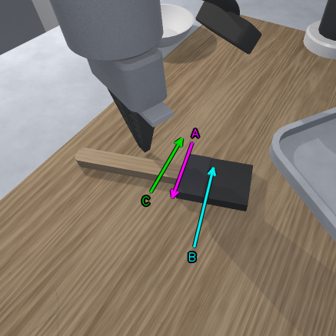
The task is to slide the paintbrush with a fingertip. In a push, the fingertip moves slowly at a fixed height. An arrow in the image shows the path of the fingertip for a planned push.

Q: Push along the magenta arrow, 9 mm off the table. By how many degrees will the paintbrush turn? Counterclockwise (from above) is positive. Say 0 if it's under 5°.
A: -28
